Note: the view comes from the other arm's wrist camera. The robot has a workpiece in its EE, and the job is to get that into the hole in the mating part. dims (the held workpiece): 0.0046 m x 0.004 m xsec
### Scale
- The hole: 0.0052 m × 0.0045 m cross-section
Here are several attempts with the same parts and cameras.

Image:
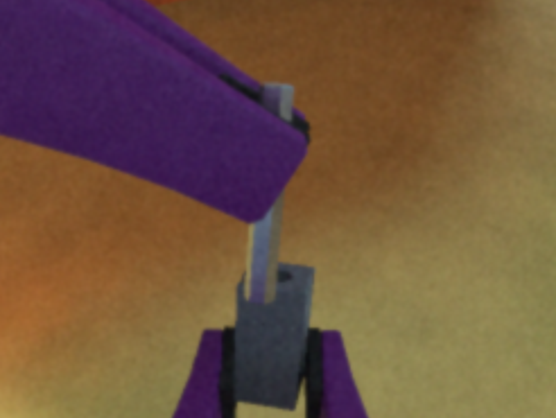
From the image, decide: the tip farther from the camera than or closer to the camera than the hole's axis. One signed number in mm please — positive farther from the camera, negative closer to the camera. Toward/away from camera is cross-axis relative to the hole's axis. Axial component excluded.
-10.5
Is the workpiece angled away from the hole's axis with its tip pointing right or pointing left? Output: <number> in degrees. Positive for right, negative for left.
-1
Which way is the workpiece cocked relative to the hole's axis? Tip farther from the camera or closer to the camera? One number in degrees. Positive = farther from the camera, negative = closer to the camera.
-2
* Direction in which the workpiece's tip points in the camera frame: [-0.07, 0.86, 0.51]
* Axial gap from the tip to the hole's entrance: 1.0 mm

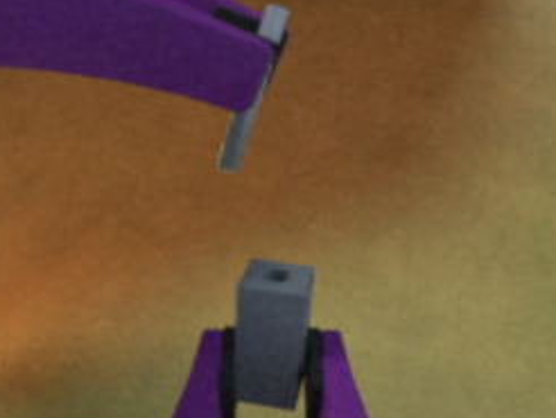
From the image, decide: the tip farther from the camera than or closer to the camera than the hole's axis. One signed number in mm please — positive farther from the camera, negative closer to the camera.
18.8
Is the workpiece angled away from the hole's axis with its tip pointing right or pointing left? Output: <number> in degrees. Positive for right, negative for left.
-14
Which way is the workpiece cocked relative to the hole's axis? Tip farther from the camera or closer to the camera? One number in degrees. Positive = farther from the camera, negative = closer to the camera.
-8
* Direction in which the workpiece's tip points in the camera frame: [-0.29, 0.87, 0.39]
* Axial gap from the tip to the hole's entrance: 12.0 mm
